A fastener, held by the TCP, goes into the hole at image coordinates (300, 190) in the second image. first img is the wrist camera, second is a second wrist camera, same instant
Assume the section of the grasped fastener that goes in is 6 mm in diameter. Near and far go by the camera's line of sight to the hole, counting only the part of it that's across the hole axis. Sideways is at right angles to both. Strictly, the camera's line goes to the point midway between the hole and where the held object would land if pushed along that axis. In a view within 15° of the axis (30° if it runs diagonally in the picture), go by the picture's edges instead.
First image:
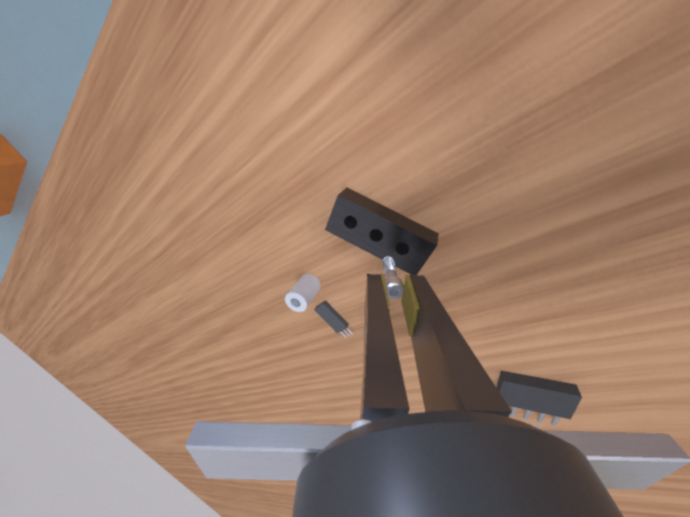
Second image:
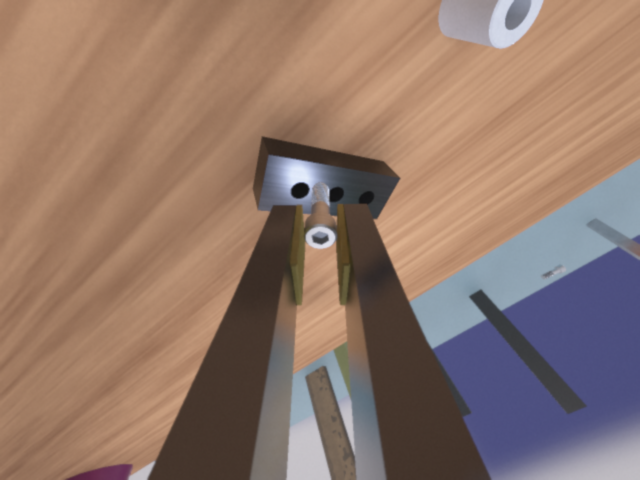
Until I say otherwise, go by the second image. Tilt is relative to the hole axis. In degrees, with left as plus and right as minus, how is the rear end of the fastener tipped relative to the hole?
+16°
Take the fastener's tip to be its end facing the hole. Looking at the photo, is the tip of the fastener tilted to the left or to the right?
To the right.
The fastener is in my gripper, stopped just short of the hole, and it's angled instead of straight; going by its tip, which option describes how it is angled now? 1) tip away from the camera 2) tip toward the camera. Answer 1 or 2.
1
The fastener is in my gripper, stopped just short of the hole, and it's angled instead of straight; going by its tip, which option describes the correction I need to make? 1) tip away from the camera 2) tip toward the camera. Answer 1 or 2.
2
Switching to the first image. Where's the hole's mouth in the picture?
(402, 248)
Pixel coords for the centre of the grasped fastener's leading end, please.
(387, 261)
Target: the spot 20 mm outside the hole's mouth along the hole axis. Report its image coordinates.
(395, 268)
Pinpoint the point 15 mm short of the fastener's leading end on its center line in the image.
(391, 278)
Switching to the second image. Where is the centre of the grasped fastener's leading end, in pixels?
(320, 189)
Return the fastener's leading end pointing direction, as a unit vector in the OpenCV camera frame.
[0.00, -0.69, 0.72]
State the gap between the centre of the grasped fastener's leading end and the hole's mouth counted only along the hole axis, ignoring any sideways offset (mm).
7.8
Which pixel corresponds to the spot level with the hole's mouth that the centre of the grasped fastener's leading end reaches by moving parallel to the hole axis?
(313, 177)
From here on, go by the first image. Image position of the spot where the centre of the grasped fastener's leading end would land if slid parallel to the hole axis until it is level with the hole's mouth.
(390, 254)
